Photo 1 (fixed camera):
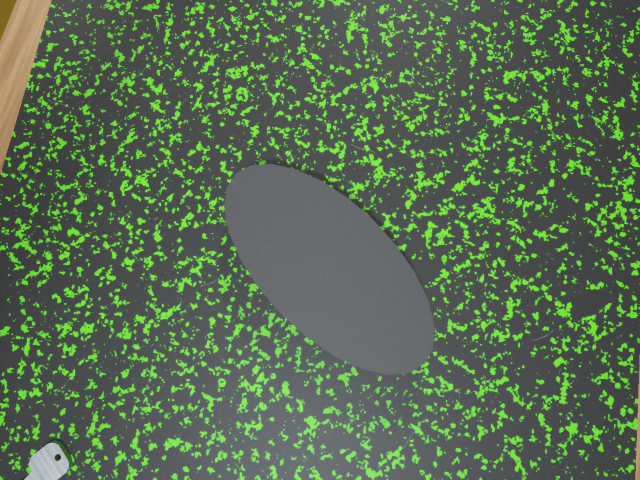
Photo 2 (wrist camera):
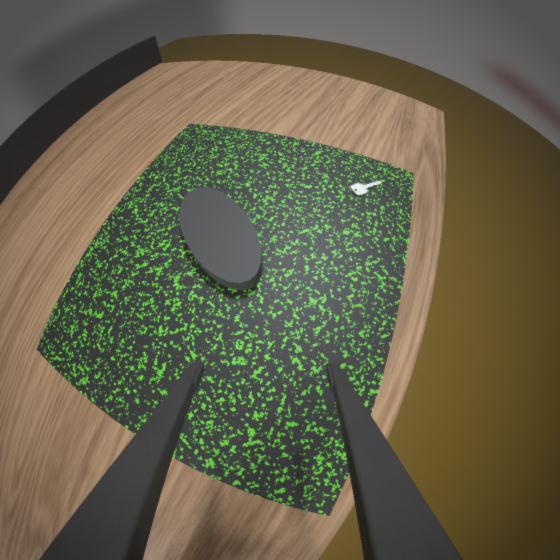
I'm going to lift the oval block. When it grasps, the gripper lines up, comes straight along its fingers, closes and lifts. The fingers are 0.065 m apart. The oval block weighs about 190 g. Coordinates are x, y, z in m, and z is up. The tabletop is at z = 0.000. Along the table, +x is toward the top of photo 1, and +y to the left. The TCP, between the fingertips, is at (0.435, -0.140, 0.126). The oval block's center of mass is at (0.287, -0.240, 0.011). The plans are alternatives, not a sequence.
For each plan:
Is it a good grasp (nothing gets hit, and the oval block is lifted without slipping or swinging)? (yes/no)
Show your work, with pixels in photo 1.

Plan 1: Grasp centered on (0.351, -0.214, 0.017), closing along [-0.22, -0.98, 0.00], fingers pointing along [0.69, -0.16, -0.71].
Open fingertips: (236, 153) and (335, 174)
Their height above the table: 0.017 m
Way in: clear.
The fingers overlap it by 0.008 m from their tips.
They only catch its edge, so the first finger pushes it aside.
Answer: no

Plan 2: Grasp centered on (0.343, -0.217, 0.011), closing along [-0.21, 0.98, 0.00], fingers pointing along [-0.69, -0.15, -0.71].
Open fingertips: (241, 189) and (340, 169)
Their height above the table: 0.011 m
Way in: a finger hits the oval block at (235, 174).
Answer: no
